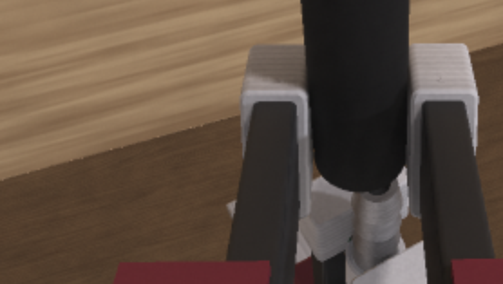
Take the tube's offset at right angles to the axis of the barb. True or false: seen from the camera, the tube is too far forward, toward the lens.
True

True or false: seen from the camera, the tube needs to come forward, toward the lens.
False

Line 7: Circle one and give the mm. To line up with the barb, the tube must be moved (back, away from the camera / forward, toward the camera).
Back, away from the camera, 3.0 mm

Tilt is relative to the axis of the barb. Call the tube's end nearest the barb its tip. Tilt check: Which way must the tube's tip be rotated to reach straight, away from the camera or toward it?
The tip must be rotated 8° away from the camera.

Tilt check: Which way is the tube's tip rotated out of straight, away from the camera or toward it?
The tip is rotated 8° toward the camera.

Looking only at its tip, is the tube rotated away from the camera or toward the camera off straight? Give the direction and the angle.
Toward the camera, 8°

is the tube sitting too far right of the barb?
no

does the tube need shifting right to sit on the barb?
yes
